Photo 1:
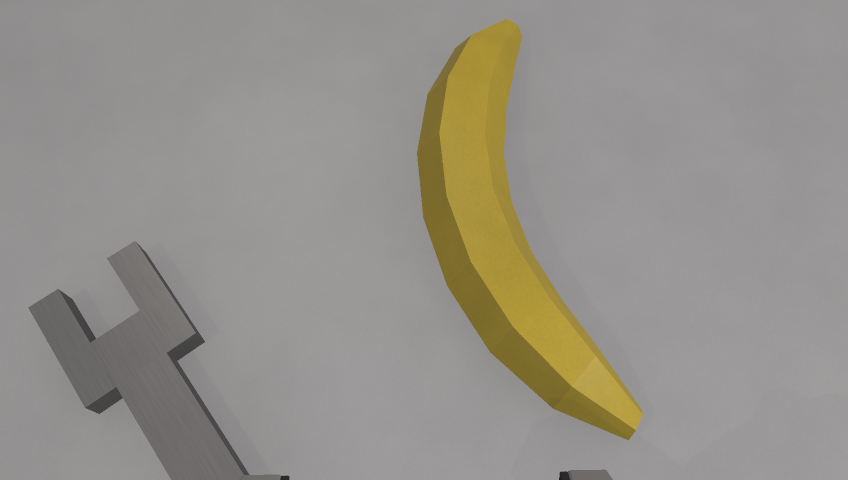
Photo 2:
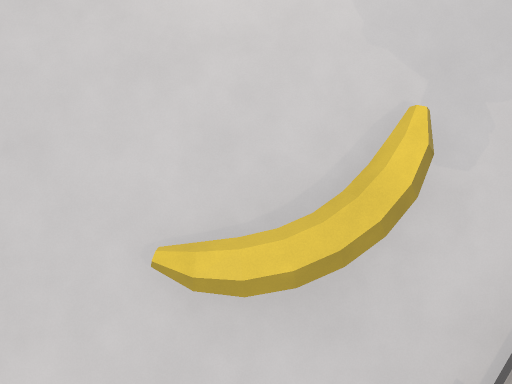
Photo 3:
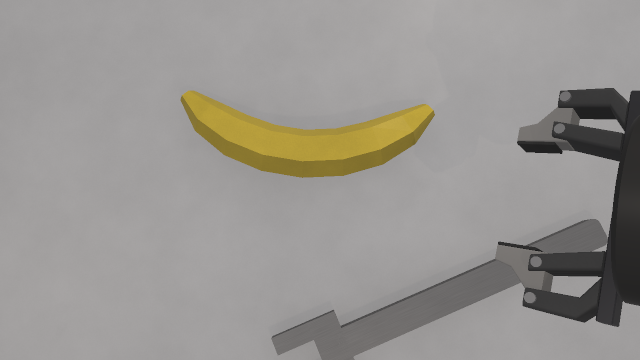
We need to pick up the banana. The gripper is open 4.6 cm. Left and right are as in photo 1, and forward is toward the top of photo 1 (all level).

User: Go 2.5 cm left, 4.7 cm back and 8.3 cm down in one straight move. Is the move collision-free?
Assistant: Yes.
